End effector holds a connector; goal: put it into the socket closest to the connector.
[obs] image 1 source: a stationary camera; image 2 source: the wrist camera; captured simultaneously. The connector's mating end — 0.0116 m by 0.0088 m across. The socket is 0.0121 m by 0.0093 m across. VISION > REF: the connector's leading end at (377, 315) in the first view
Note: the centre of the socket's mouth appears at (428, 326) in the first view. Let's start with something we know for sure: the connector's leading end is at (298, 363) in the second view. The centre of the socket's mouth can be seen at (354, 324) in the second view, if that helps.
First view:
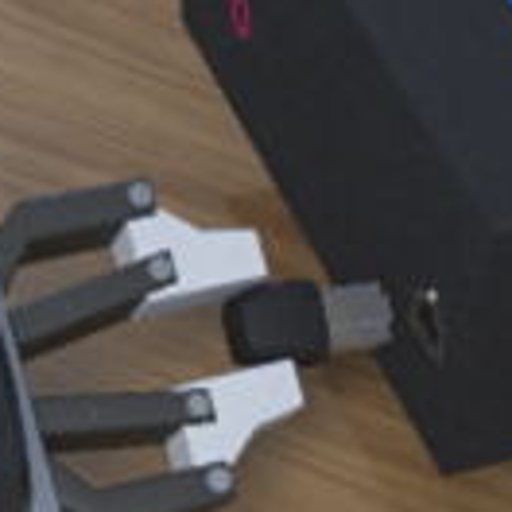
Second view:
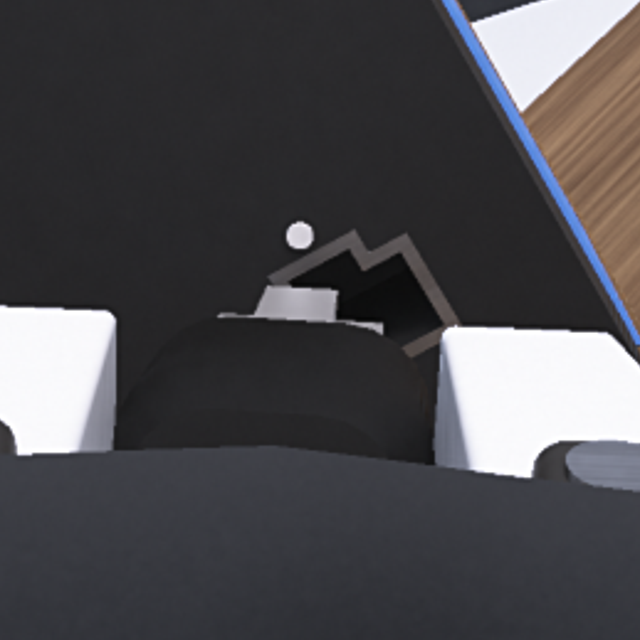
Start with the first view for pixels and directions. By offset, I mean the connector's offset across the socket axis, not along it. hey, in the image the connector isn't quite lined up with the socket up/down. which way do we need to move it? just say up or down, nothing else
down
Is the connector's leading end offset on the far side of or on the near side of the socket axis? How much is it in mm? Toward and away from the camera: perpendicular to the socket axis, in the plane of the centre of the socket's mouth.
near side, 0.4 mm
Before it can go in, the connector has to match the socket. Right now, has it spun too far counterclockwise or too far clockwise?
clockwise
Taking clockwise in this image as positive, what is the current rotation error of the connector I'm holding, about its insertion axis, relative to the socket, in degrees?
+32°
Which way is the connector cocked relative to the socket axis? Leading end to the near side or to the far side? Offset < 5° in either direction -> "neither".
far side
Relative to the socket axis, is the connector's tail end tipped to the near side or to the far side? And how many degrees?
near side, 11°
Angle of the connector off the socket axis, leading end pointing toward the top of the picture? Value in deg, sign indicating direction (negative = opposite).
-6
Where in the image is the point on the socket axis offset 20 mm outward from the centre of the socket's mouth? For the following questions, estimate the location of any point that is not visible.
(337, 347)
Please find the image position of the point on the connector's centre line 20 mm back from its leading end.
(291, 324)
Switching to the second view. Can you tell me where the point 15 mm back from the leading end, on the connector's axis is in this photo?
(285, 416)
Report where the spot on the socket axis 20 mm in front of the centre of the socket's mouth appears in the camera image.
(364, 445)
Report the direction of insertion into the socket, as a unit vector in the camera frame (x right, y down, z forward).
[0.04, -0.28, 0.96]
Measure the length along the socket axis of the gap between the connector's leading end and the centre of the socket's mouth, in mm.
10.3 mm
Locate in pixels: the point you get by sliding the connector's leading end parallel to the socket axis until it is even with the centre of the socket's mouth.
(299, 307)
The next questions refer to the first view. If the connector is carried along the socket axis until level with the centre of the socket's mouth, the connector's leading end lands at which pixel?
(424, 304)
